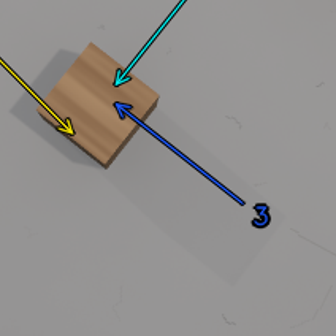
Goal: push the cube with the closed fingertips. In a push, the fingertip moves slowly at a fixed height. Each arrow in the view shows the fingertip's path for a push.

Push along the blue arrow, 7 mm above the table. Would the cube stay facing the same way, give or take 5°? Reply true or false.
false
